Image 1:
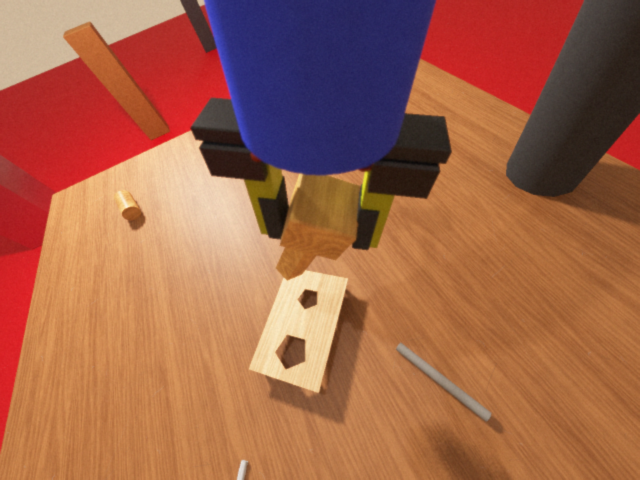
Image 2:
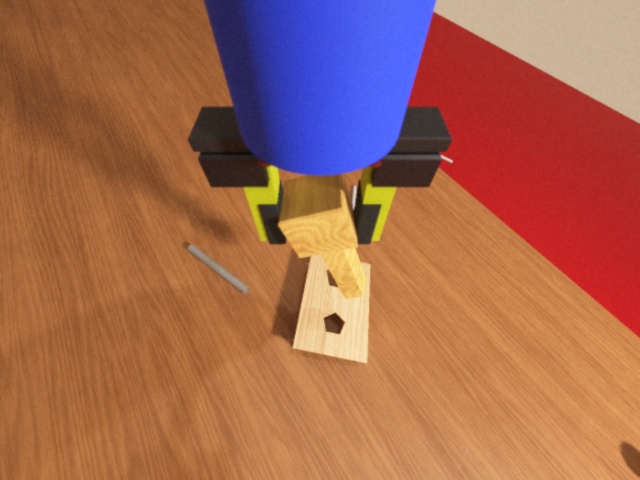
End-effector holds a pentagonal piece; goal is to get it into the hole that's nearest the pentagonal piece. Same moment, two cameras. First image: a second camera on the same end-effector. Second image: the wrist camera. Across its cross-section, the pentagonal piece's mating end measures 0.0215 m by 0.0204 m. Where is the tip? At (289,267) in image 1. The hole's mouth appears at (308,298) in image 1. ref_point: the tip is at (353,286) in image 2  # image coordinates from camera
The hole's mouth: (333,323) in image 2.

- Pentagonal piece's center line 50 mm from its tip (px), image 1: (305,241)
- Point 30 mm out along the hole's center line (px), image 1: (301,287)
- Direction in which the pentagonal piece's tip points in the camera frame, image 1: [-0.29, 0.41, 0.86]
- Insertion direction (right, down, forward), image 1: [0.20, 0.53, 0.82]
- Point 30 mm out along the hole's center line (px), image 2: (341,312)
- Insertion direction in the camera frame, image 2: [-0.19, 0.58, 0.79]
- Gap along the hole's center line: 76.5 mm
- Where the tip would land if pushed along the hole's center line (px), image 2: (330,320)
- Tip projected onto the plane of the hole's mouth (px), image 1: (311,300)

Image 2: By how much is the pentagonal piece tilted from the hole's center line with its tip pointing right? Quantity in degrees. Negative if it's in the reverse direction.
+29

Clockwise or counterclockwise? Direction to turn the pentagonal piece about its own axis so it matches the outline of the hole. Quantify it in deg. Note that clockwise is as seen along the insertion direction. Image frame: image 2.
Clockwise, 9 degrees

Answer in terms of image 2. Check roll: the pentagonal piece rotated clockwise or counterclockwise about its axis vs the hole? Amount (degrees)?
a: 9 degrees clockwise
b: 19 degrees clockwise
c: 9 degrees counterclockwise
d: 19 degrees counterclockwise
c

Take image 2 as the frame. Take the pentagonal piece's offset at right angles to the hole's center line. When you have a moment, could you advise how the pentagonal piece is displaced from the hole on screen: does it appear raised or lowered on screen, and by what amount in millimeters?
Raised, 2.0 mm

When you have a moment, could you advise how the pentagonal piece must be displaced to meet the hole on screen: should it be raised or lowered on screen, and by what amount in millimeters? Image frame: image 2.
Lowered, 2.0 mm

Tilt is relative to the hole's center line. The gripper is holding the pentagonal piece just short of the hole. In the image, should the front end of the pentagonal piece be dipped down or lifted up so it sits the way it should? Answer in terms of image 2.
up

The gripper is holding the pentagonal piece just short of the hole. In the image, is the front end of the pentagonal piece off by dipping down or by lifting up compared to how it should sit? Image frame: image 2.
down
